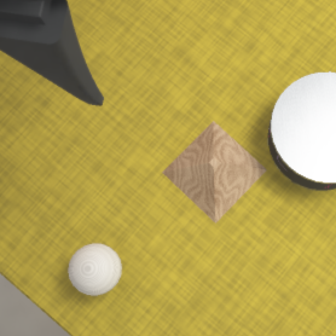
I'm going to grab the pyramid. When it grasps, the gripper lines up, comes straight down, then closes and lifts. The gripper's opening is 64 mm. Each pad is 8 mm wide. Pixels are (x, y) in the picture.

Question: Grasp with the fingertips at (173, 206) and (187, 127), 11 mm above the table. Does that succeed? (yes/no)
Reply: no
